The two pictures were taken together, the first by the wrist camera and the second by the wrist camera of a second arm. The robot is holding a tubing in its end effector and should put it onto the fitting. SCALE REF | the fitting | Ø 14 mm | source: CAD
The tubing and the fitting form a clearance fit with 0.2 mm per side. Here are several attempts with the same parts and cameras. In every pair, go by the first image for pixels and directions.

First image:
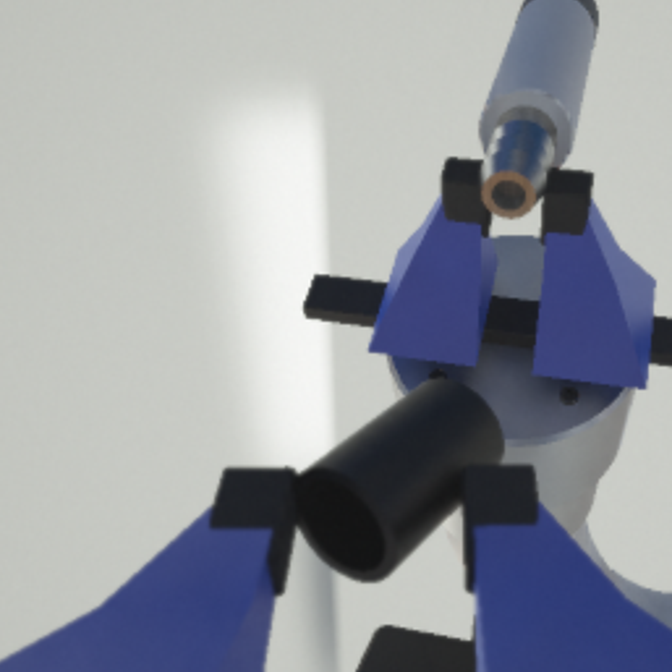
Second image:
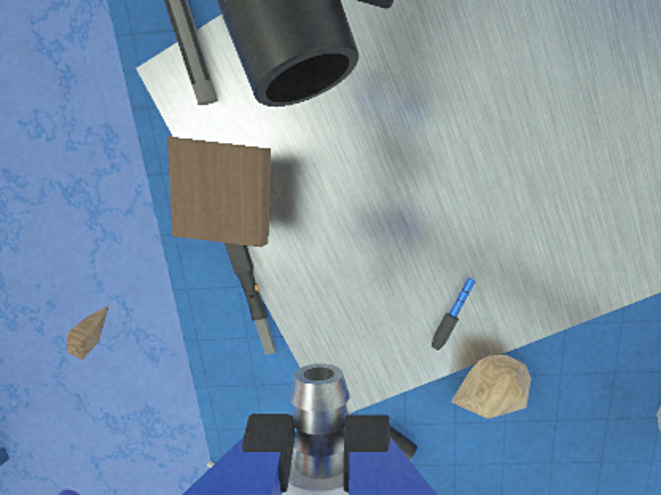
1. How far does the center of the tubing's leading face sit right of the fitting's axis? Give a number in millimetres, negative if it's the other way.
2.1
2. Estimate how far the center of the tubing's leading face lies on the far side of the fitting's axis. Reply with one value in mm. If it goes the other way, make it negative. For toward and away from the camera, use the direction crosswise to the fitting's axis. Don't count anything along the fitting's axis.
7.1
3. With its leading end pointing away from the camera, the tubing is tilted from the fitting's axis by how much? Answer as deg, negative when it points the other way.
10
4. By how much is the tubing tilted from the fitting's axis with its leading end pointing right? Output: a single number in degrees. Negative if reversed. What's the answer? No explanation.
24
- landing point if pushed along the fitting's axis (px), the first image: x=510, y=227
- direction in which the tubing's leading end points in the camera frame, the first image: [0.52, -0.43, 0.74]

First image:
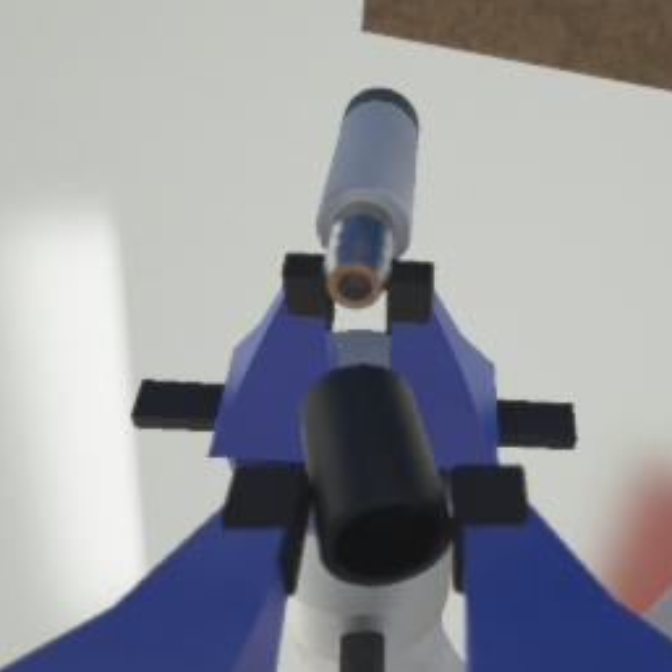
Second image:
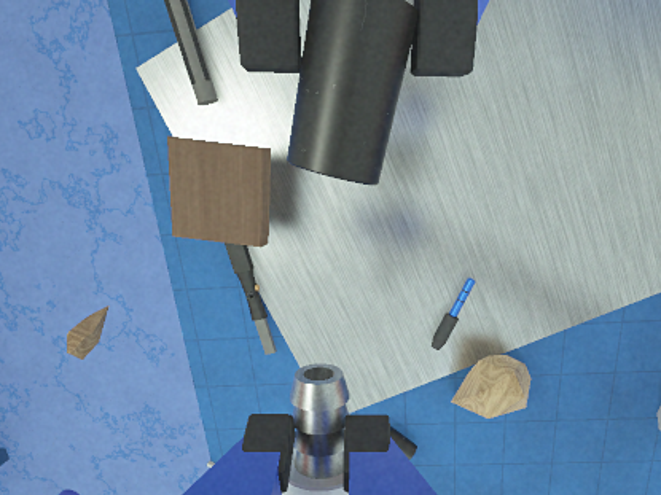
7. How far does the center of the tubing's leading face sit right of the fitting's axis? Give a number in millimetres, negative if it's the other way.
3.6
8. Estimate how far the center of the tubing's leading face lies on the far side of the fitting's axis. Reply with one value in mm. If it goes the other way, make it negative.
-3.3
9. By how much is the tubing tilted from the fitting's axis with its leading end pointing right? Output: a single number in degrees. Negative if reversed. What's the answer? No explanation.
-13
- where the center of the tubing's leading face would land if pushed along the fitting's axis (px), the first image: x=374, y=275
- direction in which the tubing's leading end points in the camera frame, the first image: [-0.26, -0.62, 0.74]
